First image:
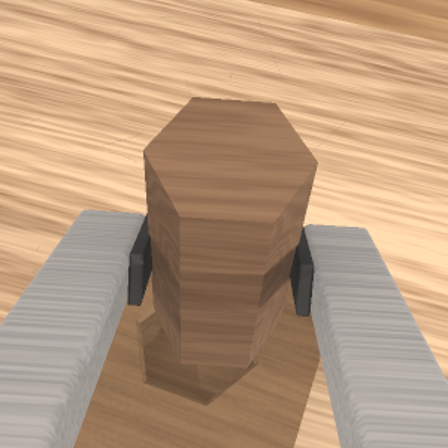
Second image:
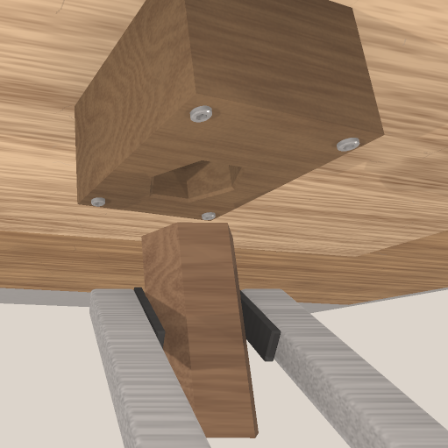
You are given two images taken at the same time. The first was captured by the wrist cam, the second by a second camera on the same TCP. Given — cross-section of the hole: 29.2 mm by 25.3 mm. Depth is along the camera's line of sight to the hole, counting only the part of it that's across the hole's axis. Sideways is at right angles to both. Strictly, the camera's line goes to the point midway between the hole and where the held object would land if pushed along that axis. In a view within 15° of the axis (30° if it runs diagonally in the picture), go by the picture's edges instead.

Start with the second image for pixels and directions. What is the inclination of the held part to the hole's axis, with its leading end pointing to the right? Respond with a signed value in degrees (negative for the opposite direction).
0
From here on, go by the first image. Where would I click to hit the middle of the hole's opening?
[196, 341]
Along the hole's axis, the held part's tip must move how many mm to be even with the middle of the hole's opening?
18.2 mm
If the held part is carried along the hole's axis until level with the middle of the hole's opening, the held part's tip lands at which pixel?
[215, 347]
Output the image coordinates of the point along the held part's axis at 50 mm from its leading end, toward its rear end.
[229, 177]
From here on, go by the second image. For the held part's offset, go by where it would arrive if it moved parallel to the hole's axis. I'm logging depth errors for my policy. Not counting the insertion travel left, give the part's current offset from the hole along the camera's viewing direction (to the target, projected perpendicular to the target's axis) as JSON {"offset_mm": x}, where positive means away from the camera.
{"offset_mm": -2.8}
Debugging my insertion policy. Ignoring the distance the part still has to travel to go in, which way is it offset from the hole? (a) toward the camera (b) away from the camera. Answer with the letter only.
a
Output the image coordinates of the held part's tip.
[187, 236]
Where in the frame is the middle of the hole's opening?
[194, 183]
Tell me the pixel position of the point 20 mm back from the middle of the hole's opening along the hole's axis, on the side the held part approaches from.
[201, 243]
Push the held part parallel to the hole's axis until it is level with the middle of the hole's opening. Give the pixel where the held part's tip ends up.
[181, 182]
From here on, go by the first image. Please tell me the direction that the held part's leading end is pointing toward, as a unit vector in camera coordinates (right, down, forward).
[-0.06, 0.62, 0.78]
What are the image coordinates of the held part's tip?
[217, 312]
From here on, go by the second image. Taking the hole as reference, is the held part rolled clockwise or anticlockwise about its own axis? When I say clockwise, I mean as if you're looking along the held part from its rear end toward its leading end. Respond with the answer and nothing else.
anticlockwise
